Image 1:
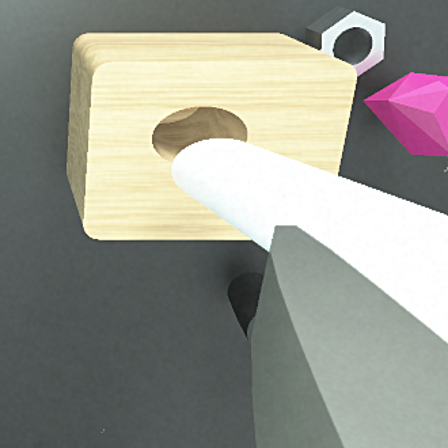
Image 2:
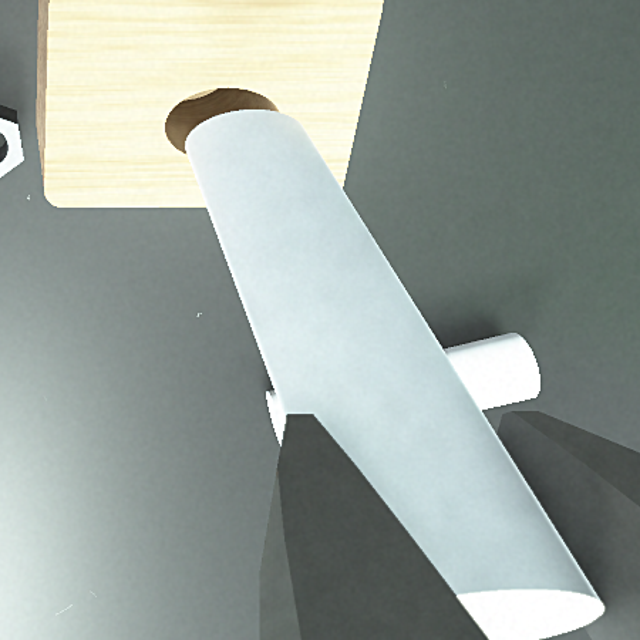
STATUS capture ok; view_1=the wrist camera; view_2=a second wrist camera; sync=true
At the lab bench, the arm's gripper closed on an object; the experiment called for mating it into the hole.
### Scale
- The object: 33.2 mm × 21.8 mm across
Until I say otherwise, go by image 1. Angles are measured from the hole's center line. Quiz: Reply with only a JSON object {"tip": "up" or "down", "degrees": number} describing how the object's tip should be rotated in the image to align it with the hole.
{"tip": "up", "degrees": 12}

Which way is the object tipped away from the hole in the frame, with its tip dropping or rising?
dropping

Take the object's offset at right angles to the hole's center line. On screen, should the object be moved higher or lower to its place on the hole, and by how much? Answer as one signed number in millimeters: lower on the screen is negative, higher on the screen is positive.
+4.1 mm

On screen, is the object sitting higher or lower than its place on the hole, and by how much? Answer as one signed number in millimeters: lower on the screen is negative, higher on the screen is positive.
-4.1 mm
